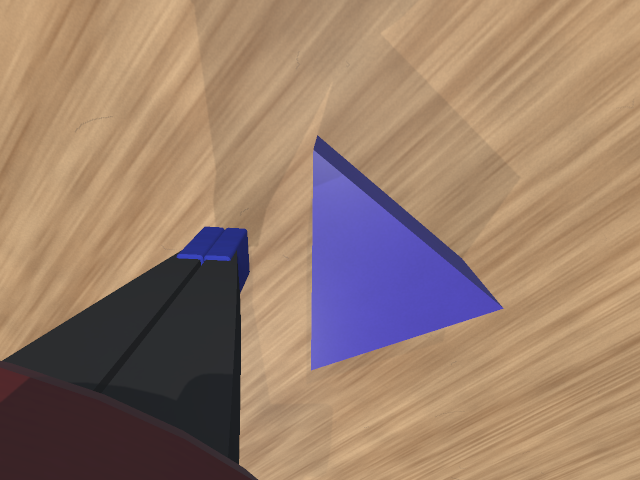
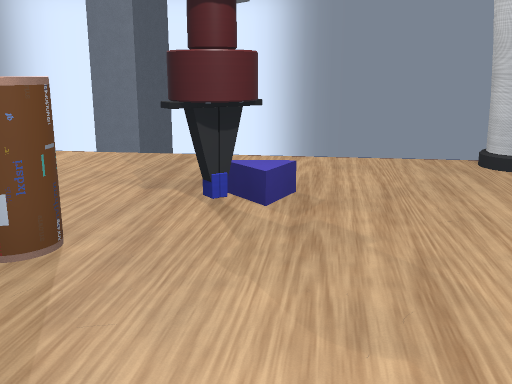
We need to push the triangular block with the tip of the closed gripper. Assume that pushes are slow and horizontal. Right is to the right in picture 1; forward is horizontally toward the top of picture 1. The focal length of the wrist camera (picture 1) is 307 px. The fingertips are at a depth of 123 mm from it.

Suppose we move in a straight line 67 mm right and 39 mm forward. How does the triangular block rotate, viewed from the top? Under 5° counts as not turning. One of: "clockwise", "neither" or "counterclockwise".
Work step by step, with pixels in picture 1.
The push goes from (227, 250) to (407, 151).
In picture 1, it goes mostly right.
The center of mass is at (370, 262). Projected to the push's height, it's at (367, 251).
The push's line passes above the center of mass.
Pushing right, above the center of mass, turns it clockwise.
Answer: clockwise
